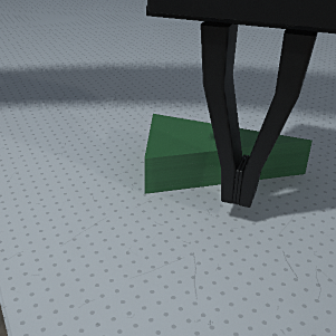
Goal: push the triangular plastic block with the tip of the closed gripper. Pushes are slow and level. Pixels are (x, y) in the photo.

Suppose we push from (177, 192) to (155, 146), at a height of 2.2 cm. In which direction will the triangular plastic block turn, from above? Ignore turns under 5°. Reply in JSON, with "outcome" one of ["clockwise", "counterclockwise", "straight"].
{"outcome": "clockwise"}
